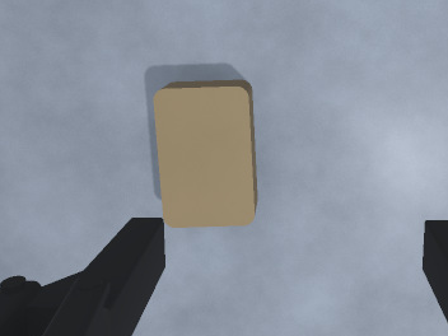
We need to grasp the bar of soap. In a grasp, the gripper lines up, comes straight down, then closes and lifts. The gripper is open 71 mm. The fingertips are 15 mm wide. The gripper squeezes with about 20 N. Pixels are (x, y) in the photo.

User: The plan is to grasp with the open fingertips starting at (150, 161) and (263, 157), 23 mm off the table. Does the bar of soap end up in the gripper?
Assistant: Yes.
